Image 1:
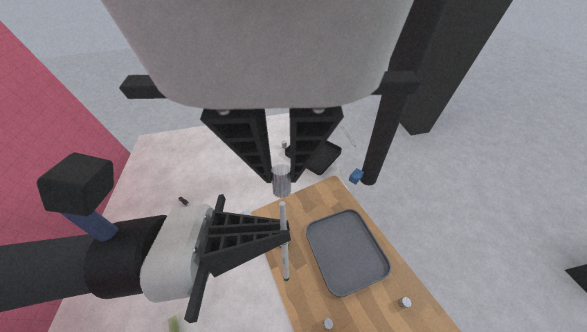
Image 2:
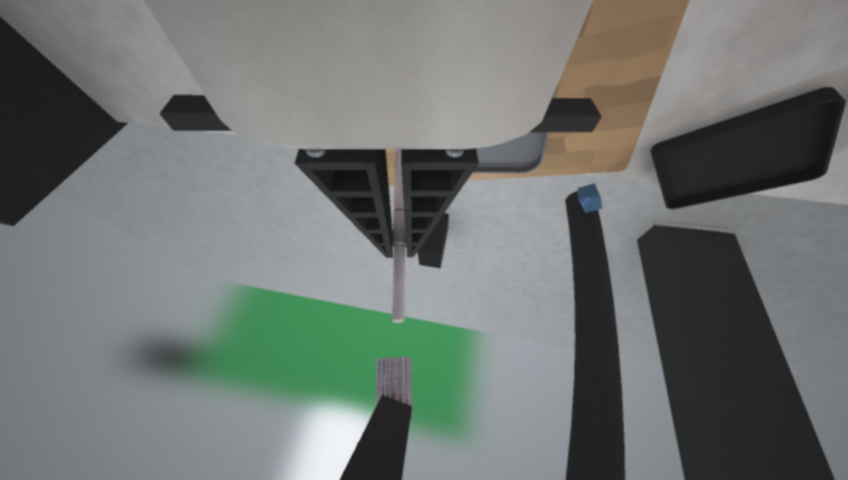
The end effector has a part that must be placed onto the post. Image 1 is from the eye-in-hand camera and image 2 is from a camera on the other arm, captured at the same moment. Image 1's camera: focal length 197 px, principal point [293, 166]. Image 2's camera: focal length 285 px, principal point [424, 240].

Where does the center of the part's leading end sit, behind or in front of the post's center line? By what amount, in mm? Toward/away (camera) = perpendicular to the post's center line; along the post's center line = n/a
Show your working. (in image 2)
Image 2: leading end at [394, 358], post at [398, 321]
Image 1: leading end at [282, 191], post at [282, 203]
Let g be the gap along the axis, d the offset away from image 2's camera, and s the offset to the right in image 2
s ≈ -1.4 mm
In image 2 it looks 14.6 mm out along the axis: 0.98 g + 0.18 d = 14.6
In image 1 it looks 0.3 mm across the axis (right is positive): 1.0 d + 0.04 s = 0.3
Solving: g = 14.8 mm, d = 0.4 mm
Answer: Behind, 0.4 mm
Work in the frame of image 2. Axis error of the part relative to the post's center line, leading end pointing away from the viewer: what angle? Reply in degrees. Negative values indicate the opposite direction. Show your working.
If it were straight, the part would be seen about 86° from end-on
It's seen about 86° from end-on
Its back end leans 86 - 86 = 0°
Answer: 0
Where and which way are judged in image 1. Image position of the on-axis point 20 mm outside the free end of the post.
[281, 185]
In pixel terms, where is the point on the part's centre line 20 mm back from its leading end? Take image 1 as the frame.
[281, 170]
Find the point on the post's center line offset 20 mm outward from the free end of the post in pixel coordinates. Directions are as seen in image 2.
[397, 372]
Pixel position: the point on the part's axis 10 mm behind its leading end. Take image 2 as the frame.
[394, 385]
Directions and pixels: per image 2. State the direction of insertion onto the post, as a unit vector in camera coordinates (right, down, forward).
[-0.02, -0.90, 0.44]
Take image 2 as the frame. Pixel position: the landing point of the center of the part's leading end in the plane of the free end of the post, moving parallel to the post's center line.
[394, 321]
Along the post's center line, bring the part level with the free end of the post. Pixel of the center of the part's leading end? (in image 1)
[282, 204]
